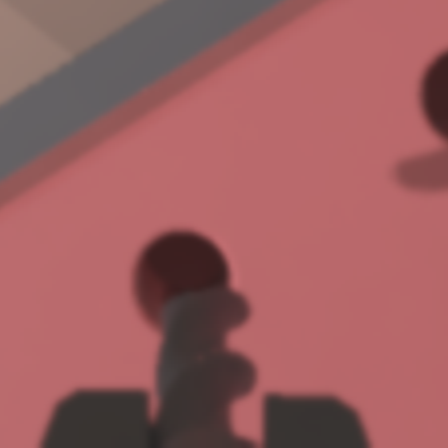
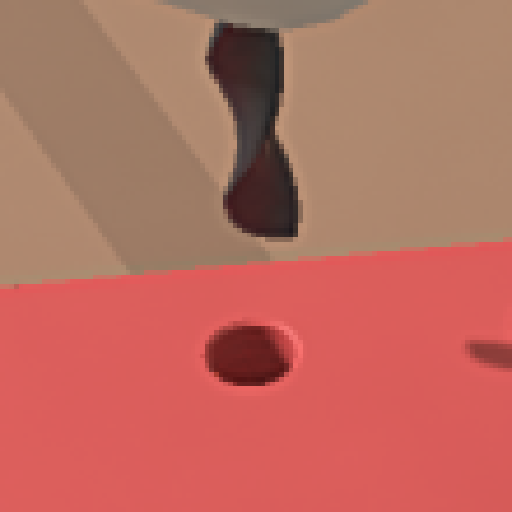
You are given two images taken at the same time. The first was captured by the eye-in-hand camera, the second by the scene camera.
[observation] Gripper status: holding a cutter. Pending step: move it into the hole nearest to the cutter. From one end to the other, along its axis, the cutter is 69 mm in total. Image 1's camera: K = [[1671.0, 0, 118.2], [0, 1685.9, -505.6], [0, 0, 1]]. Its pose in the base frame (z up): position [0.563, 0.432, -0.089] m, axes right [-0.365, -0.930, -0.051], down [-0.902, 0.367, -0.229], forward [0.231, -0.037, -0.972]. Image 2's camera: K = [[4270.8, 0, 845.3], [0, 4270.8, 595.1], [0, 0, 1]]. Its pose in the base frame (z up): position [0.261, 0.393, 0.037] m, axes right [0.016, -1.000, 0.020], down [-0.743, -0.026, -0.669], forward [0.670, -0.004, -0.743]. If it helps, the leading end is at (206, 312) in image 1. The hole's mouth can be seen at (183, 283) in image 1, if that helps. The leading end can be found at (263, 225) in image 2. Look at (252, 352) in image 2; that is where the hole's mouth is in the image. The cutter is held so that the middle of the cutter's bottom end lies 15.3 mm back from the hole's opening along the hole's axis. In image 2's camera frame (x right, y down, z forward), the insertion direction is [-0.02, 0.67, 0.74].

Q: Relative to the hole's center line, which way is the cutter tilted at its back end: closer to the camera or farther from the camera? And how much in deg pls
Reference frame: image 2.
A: 0°
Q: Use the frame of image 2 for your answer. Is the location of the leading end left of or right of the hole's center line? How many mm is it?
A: 2.2 mm right
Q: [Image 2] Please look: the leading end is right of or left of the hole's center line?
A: right
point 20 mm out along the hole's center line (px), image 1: (180, 348)
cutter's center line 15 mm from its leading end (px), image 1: (206, 370)
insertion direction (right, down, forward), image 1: [0.05, 0.23, 0.97]
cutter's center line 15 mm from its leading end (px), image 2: (249, 96)
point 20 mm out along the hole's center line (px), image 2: (233, 188)
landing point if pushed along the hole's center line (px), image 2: (277, 349)
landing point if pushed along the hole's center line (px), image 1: (206, 267)
